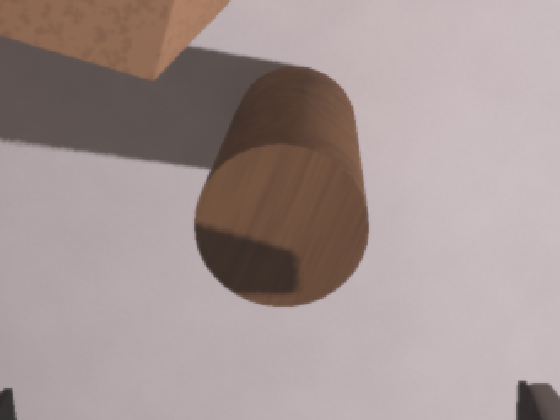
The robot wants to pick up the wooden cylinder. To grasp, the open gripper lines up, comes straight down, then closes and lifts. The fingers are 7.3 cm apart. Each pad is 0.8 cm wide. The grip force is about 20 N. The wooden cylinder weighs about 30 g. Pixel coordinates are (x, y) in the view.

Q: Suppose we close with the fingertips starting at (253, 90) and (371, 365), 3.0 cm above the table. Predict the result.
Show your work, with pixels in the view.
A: Way in: clear.
The fingers overlap it by 3.5 cm from their tips.
Width at the pads: 3.0 cm
Once gripped, the pads press on it head-on.
Weight: about 30 g
Center of mass: (290, 166), 0.1 cm horizontally from the middle of where it's gripped
The pads can hold that.
Answer: It's held firmly, and lifts cleanly.
